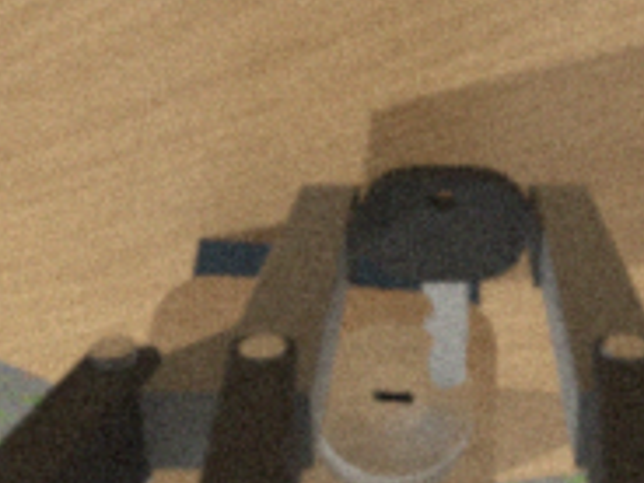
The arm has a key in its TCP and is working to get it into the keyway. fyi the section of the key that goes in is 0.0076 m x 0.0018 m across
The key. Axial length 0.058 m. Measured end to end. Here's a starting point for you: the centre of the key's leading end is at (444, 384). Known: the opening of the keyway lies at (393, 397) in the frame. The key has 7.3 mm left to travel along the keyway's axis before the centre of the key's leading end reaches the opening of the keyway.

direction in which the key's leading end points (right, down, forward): [0.00, 0.64, 0.77]
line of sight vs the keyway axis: 21 degrees
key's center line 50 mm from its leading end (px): (444, 207)
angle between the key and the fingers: 64 degrees
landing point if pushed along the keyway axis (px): (440, 398)
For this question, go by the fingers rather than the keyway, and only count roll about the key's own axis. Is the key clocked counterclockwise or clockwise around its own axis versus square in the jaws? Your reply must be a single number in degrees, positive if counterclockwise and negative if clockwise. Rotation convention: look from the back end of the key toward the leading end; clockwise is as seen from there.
-1
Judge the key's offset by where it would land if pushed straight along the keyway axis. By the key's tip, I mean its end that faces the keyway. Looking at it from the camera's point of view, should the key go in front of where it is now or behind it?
front
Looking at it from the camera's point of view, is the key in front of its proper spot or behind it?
behind
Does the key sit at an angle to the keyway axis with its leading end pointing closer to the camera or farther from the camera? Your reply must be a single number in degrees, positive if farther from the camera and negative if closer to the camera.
-8
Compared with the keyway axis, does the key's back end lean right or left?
left
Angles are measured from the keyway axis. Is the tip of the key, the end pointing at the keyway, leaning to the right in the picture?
Yes
